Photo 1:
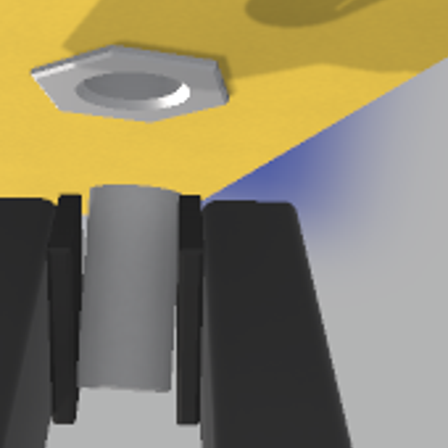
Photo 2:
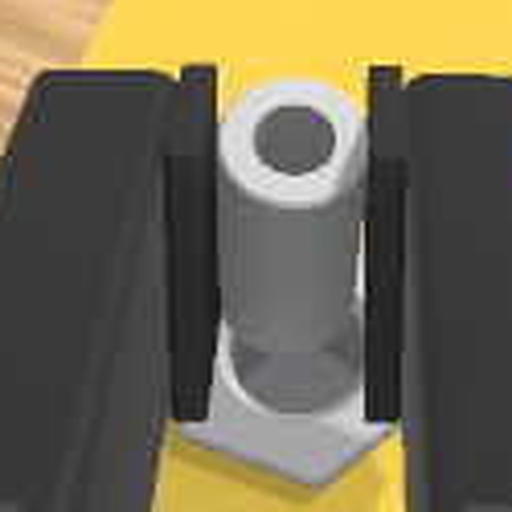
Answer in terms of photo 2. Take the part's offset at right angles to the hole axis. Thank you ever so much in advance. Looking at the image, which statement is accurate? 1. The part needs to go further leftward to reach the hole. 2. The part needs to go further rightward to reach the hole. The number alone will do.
2
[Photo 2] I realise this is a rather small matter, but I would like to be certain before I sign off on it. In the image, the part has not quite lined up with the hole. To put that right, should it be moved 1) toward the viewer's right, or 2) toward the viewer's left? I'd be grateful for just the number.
1
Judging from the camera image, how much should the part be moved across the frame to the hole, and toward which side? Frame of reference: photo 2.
1 mm toward the right
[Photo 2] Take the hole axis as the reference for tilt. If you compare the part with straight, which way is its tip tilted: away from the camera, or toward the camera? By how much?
Toward the camera, 5 degrees
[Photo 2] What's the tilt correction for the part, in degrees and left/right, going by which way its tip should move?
3° right
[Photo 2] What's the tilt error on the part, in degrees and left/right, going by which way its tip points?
3° left
